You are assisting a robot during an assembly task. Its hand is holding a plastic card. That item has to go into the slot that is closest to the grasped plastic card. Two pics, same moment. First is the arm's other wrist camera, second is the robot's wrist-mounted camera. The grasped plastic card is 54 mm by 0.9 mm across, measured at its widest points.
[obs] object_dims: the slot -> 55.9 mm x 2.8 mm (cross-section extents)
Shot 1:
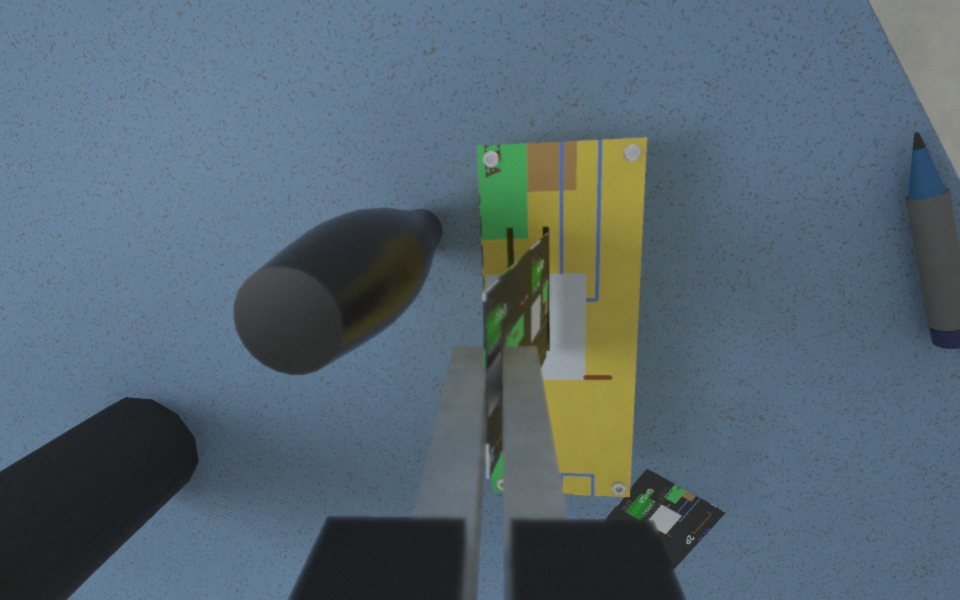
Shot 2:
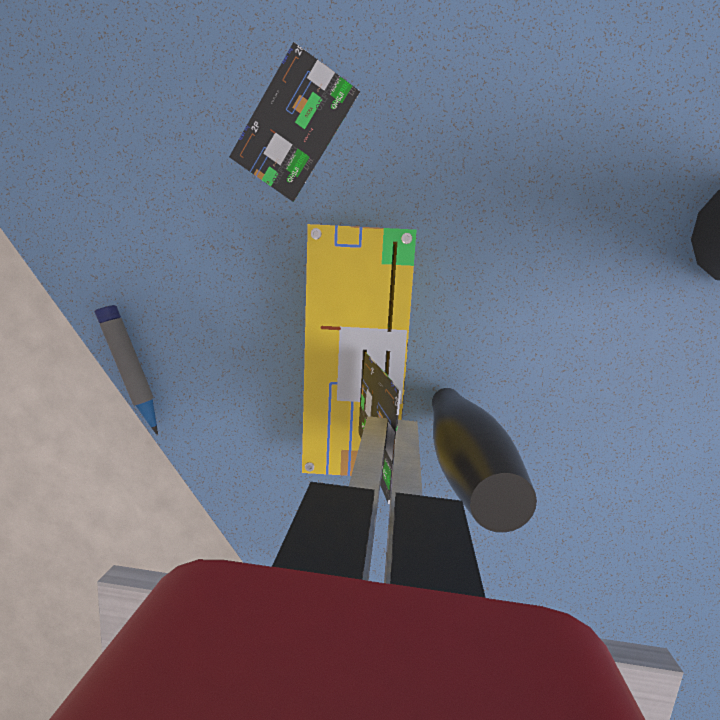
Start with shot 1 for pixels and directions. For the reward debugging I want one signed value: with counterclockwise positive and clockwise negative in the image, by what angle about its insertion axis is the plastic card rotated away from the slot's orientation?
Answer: -2°
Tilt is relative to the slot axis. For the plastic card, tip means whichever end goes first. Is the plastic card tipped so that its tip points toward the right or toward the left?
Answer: Its tip points toward the right.
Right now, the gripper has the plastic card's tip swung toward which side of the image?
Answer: Right
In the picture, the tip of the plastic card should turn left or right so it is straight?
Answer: left
